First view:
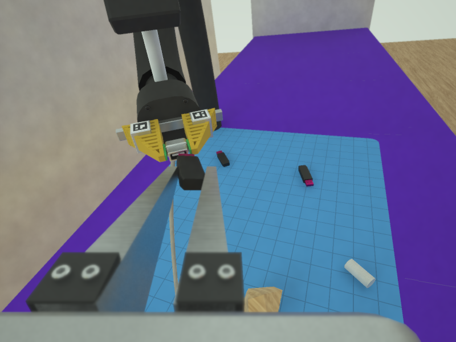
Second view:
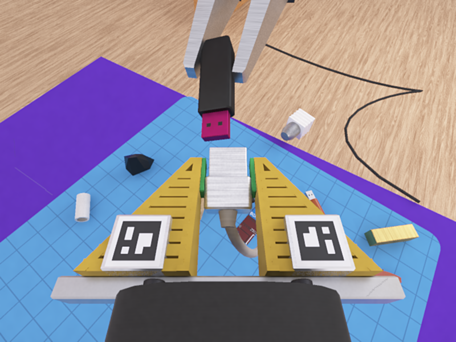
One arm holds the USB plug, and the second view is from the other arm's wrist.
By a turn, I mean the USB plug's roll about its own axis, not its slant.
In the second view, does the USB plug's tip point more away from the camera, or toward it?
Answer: Toward
